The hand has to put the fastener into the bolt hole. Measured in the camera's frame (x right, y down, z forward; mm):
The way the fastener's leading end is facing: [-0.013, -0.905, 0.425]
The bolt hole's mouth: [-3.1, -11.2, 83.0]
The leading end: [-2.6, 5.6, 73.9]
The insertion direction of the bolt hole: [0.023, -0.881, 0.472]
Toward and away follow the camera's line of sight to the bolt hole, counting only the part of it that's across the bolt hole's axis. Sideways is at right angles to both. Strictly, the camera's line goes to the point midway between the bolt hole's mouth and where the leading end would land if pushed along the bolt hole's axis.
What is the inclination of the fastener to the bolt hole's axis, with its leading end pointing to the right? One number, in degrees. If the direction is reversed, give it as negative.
-2

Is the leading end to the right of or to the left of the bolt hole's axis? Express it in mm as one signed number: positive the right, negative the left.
1

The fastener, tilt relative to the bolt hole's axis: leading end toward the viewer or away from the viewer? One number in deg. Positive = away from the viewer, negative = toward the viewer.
-3
